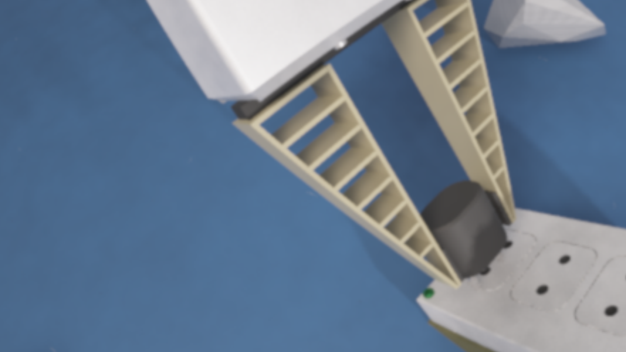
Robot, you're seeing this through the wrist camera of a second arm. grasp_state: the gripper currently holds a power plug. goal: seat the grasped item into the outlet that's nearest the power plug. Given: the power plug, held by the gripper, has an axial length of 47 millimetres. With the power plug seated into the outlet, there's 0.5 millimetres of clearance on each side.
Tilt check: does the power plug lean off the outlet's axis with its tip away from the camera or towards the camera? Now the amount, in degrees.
0°
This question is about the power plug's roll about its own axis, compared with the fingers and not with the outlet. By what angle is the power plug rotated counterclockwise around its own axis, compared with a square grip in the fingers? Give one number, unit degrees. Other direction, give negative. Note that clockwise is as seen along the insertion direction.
0
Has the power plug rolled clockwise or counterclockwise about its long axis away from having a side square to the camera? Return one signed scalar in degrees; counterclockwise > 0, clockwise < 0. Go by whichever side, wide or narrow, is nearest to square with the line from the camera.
29
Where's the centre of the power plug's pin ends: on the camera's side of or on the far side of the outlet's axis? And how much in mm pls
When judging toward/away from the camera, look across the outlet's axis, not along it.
camera's side, 8.7 mm
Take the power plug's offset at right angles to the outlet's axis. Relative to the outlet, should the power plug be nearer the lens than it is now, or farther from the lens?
Farther
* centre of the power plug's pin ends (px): (489, 274)
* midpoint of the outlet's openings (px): (496, 257)
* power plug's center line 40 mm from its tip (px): (455, 215)
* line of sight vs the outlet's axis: 51°
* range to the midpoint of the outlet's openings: 26.0 cm
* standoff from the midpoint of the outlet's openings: 0.2 mm
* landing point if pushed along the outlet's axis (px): (489, 274)
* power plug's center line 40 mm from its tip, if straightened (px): (455, 215)
